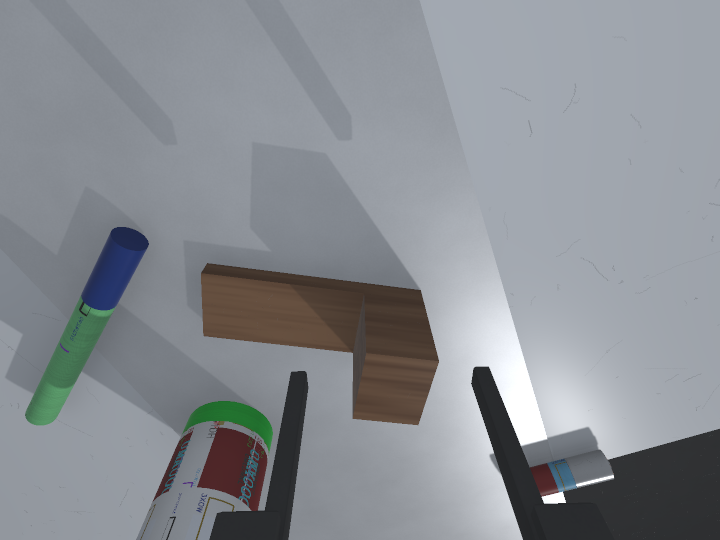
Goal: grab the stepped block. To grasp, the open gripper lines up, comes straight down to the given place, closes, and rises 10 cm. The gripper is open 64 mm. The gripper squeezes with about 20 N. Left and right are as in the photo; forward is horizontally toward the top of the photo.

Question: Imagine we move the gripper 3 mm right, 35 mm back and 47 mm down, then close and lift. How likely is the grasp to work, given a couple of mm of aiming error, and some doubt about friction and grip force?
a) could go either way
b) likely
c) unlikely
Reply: a
